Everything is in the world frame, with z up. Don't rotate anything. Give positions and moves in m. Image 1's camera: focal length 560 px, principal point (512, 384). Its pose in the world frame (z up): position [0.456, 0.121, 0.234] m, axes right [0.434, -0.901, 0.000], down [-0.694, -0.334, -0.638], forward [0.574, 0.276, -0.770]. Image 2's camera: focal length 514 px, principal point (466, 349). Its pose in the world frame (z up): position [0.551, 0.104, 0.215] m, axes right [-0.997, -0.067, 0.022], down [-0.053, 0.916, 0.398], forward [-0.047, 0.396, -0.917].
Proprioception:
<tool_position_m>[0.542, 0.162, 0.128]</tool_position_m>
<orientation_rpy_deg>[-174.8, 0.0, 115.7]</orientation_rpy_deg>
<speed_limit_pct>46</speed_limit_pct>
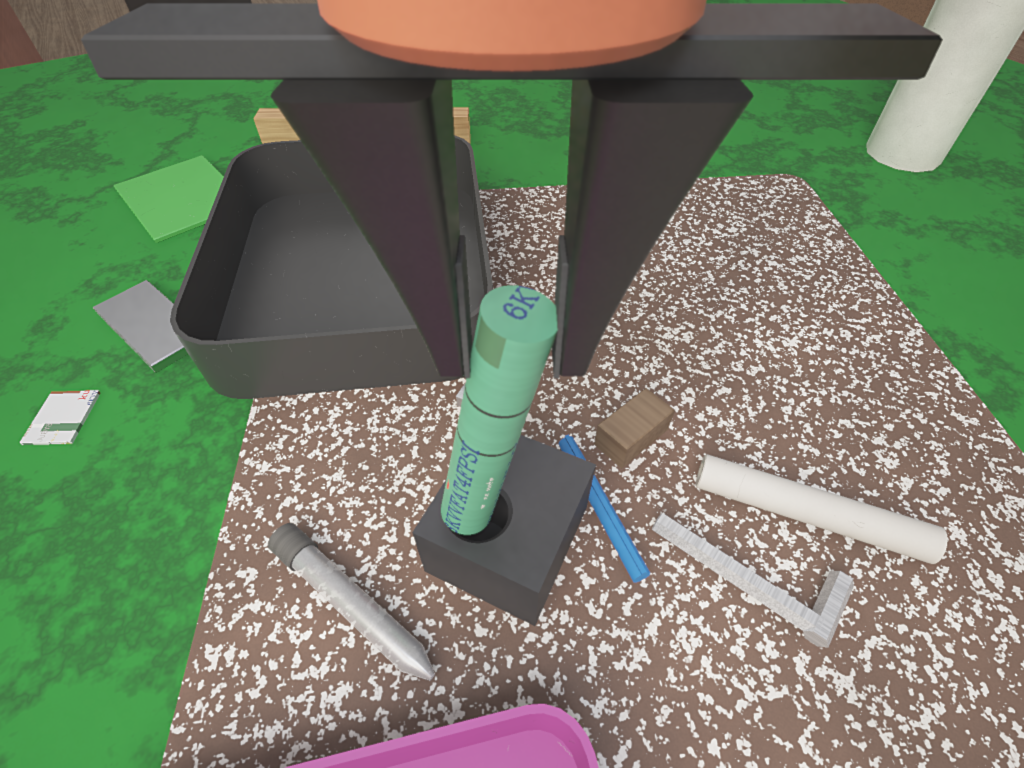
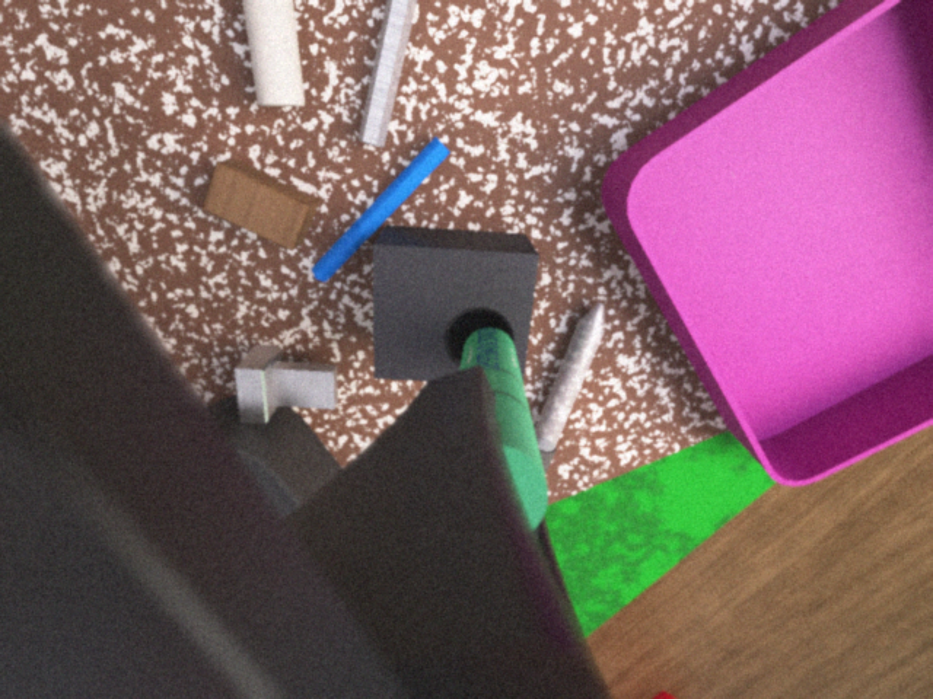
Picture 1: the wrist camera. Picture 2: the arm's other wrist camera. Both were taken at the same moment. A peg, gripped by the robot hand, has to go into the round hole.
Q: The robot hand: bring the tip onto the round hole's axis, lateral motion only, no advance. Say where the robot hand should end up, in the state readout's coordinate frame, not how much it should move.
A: [0.546, 0.159, 0.128]
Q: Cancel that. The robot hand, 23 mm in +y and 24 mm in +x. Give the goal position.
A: [0.566, 0.185, 0.128]
